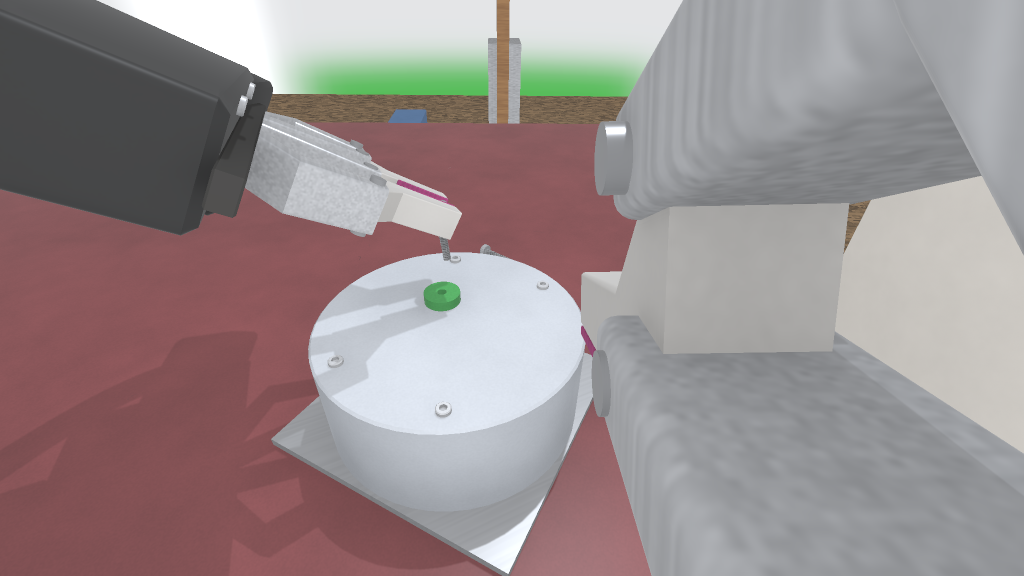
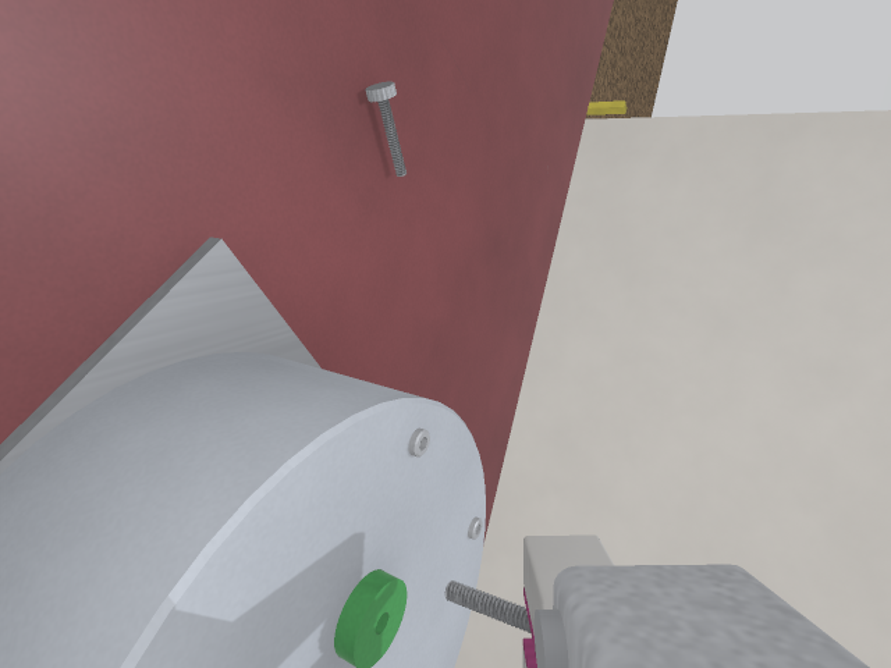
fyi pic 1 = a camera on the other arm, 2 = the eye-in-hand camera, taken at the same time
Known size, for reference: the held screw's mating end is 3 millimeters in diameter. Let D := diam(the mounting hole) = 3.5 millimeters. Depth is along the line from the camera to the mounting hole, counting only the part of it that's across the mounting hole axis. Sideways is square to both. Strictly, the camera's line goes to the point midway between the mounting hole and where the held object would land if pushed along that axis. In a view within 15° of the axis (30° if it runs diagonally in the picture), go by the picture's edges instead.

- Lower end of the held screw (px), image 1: (447, 259)
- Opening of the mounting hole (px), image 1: (441, 291)
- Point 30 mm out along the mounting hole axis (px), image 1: (435, 220)
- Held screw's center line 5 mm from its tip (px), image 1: (445, 247)
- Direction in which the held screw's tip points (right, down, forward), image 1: [0.12, 0.88, 0.47]
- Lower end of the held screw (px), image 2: (449, 590)
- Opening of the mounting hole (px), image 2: (382, 623)
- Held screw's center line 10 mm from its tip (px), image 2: (506, 612)
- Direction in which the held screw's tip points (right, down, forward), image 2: [-0.82, -0.03, 0.58]
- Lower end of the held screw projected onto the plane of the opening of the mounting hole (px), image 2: (402, 567)
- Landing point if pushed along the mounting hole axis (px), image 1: (448, 279)

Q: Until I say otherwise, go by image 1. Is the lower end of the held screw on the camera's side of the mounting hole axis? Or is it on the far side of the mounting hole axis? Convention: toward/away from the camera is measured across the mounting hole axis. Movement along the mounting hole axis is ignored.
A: Far side

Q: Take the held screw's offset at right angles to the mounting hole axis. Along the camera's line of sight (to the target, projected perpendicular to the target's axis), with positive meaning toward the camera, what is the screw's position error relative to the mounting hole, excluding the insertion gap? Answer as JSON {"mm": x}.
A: {"mm": -8.2}

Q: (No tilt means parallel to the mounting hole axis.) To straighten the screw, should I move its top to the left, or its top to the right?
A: Top to the right

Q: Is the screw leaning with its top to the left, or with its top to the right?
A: Top to the left

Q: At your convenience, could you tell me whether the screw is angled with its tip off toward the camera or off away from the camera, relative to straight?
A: Toward
